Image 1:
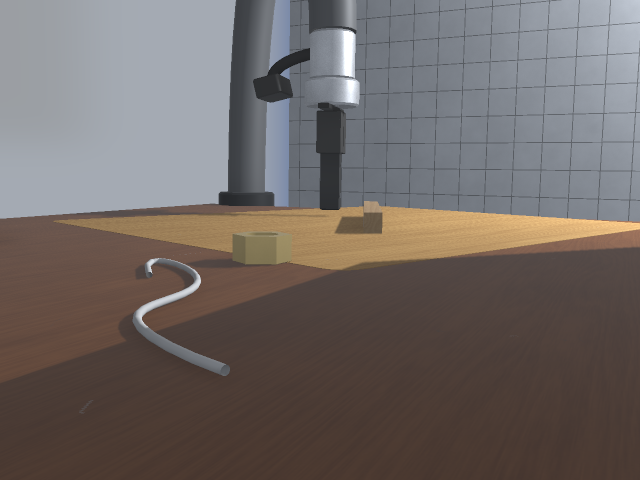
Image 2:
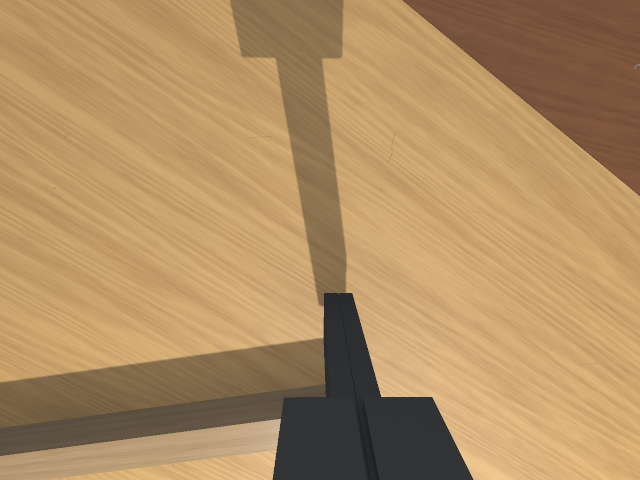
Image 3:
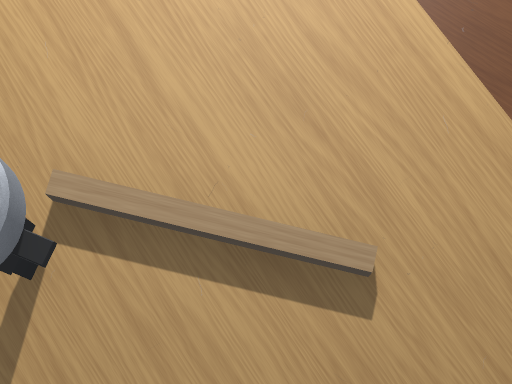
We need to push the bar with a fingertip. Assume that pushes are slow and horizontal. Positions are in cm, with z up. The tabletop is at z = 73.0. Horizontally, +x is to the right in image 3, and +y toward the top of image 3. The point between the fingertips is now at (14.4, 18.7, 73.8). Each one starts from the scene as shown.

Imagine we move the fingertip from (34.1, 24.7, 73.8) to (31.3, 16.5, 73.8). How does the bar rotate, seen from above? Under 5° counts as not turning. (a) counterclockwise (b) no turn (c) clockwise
c

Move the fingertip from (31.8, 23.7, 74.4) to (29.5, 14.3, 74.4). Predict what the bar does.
It slides, and turns clockwise by about 35° (seen from above).

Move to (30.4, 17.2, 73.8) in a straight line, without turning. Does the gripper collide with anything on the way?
No.
